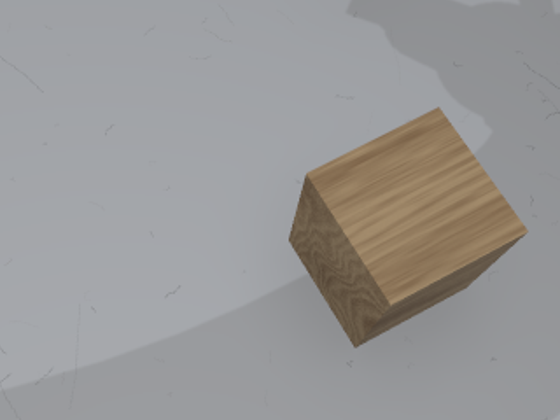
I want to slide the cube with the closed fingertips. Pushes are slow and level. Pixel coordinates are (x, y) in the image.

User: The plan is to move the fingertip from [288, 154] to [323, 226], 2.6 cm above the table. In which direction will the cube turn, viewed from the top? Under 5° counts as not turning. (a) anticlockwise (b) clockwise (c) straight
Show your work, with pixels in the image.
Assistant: In the image, it goes mostly down.
The center of mass is at [393, 236].
The push's line passes left of the center of mass.
Pushing down, left of the center of mass, turns it counterclockwise.
Answer: a
